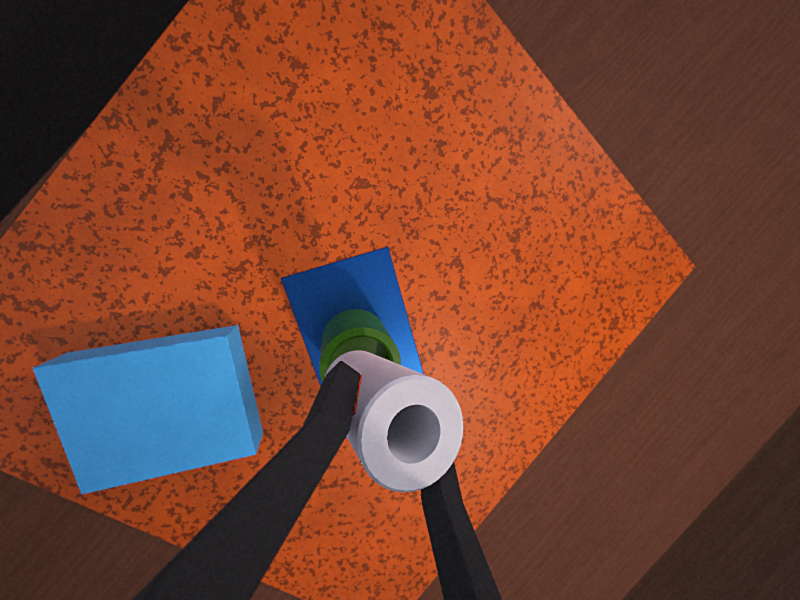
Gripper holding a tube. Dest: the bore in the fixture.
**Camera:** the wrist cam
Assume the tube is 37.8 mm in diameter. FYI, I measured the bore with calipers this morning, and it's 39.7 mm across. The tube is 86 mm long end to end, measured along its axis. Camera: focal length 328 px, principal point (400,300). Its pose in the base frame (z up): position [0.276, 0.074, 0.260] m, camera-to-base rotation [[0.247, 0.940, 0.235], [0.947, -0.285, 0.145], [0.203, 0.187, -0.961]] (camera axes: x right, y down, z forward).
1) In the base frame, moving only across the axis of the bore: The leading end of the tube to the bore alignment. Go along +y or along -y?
+y
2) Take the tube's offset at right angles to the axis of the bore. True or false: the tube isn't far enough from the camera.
True
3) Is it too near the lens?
Yes
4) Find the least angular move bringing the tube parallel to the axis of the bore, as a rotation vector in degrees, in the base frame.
[12, 11, 0]
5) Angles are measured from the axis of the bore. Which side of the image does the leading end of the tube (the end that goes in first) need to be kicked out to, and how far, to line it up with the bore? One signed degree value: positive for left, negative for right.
-11°
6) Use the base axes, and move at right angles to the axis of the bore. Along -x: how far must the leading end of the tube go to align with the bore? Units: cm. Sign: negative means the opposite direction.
-0.22
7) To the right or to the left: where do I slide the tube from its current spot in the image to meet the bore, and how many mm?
To the right, 4.6 mm
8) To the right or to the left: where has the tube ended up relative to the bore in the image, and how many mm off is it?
To the left, 4.6 mm
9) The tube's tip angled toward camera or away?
away
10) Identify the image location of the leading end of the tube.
(356,383)
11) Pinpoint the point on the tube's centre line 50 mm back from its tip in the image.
(382,405)
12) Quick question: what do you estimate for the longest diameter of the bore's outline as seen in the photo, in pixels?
61 px
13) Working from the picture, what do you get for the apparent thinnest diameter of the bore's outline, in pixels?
56 px
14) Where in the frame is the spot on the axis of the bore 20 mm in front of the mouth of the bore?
(364,379)
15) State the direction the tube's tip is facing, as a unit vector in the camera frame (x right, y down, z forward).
[-0.34, 0.05, 0.94]
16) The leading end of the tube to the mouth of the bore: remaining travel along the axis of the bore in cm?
2.64 cm
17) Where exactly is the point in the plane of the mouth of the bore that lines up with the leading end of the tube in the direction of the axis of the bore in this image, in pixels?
(353,366)
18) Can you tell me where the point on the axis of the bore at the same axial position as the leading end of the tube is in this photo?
(365,384)
